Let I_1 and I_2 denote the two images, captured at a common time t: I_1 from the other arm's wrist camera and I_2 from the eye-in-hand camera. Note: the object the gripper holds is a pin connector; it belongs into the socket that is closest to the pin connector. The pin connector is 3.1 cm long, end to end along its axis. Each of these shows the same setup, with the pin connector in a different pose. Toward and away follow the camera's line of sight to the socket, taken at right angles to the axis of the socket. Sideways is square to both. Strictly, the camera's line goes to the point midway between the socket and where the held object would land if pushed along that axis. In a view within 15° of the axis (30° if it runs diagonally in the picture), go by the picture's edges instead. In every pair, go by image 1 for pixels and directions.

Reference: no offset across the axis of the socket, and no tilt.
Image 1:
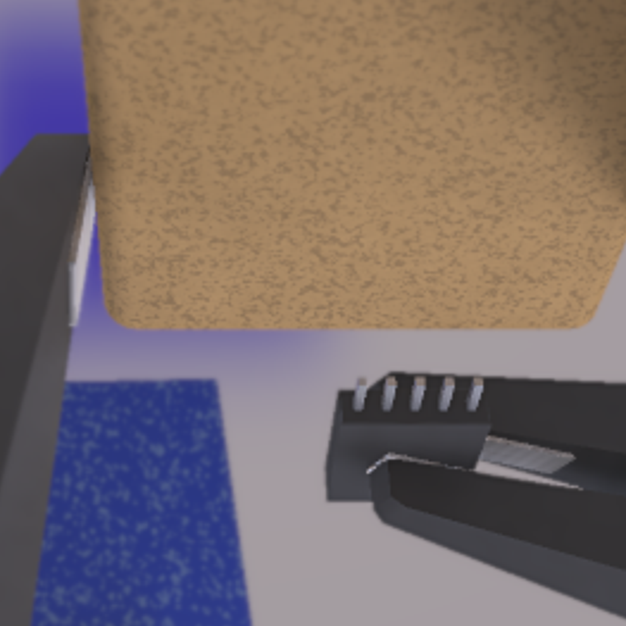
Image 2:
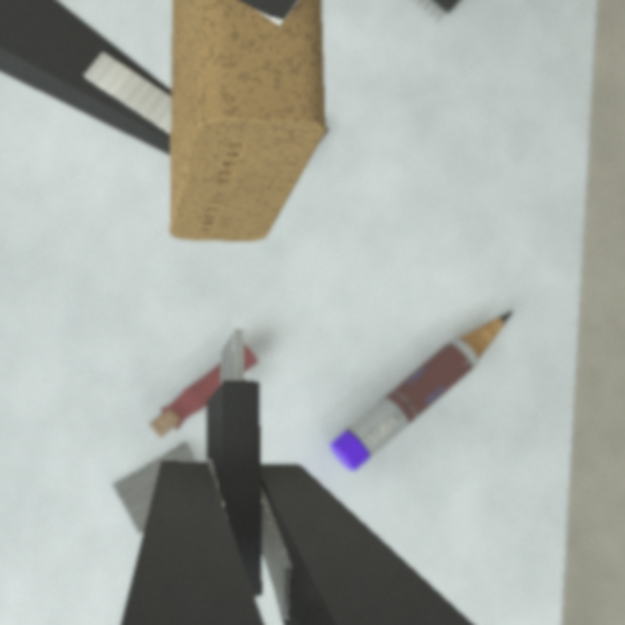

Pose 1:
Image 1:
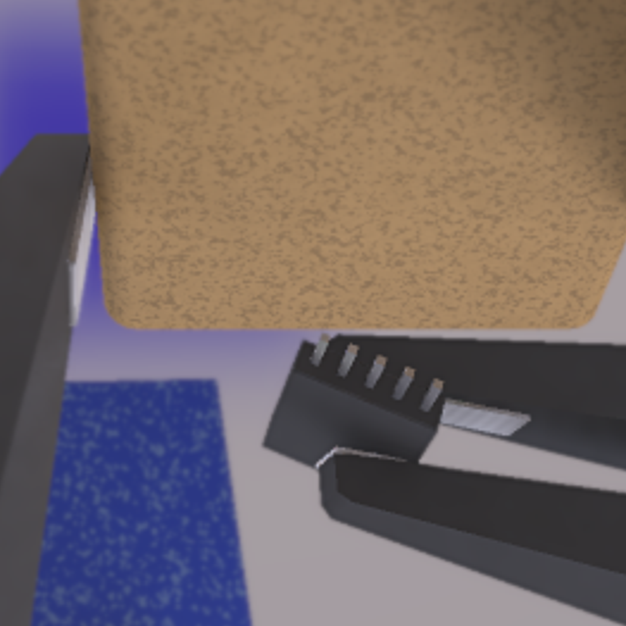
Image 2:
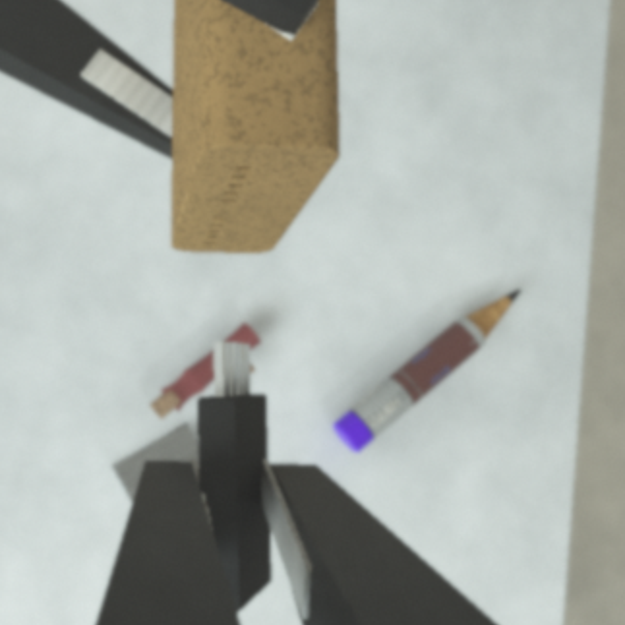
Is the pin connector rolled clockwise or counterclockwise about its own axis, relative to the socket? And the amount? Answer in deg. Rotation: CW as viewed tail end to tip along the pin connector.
21° counterclockwise
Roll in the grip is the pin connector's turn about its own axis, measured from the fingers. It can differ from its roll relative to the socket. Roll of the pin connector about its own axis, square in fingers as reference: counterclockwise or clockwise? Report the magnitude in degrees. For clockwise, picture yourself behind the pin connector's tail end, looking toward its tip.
21° counterclockwise
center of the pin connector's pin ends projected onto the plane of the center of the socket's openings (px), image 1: [399, 277]
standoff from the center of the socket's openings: 19.0 mm

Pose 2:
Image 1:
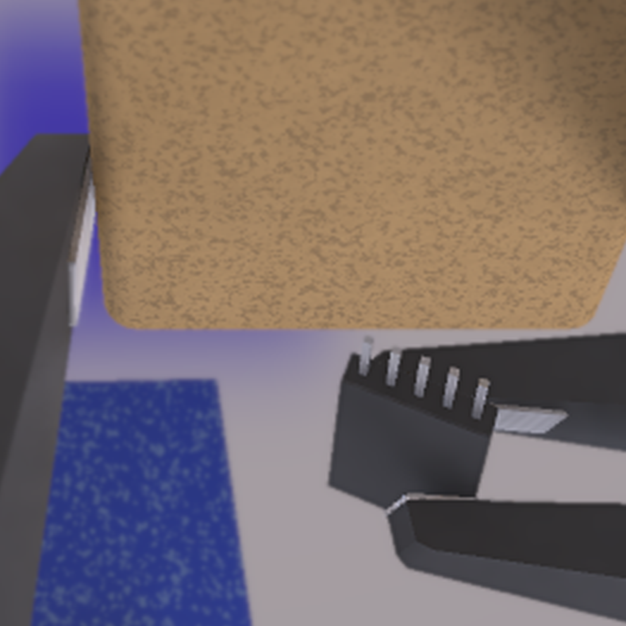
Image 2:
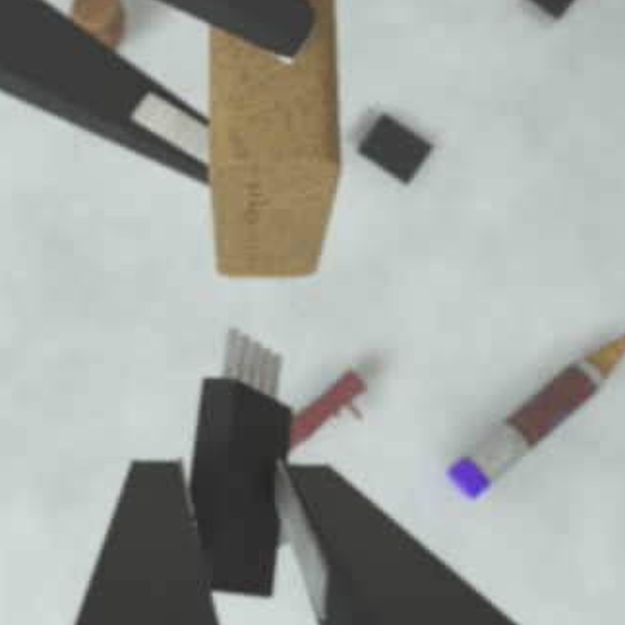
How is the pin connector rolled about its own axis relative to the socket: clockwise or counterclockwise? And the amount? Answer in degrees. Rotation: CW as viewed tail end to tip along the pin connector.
24° counterclockwise
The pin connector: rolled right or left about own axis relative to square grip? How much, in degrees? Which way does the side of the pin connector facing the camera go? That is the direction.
32° left
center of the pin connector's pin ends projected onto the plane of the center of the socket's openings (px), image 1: [446, 279]
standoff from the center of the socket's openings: 18.6 mm

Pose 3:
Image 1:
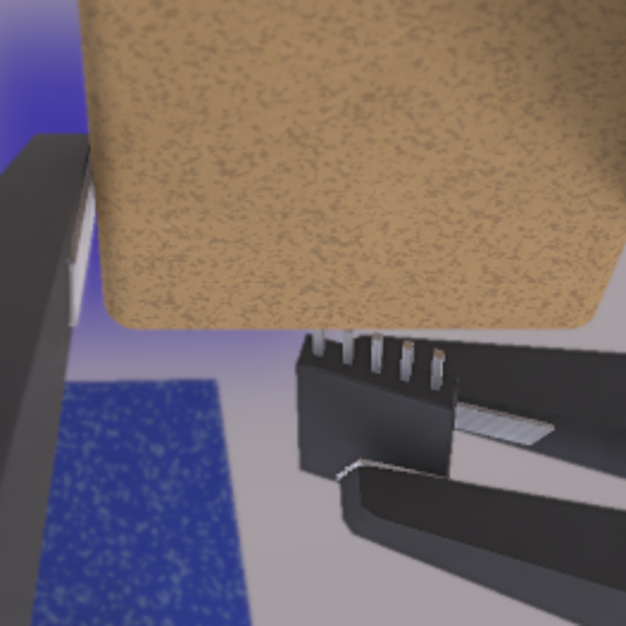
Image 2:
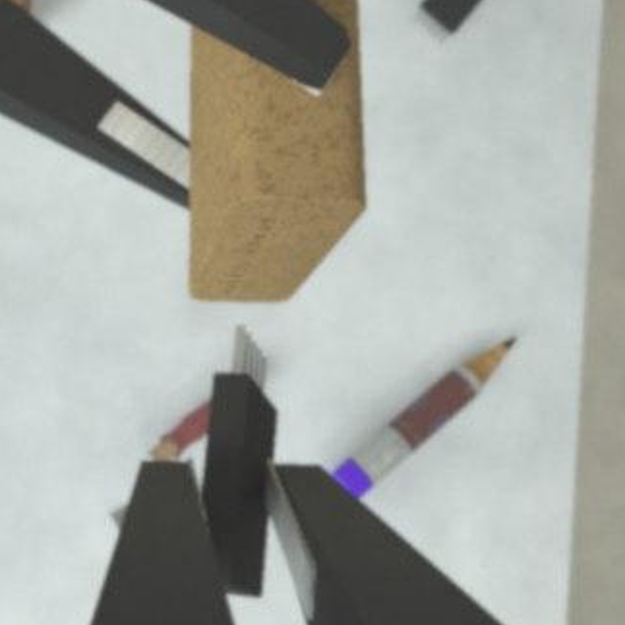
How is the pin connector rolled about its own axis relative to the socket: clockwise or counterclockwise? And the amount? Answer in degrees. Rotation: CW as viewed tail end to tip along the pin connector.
21° counterclockwise
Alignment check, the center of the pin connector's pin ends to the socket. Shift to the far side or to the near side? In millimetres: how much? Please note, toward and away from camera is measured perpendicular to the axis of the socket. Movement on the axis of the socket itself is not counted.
2.2 mm to the far side
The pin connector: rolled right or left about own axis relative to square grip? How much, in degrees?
20° left
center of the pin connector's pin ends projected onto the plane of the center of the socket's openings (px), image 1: [389, 281]
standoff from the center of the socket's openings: 12.3 mm
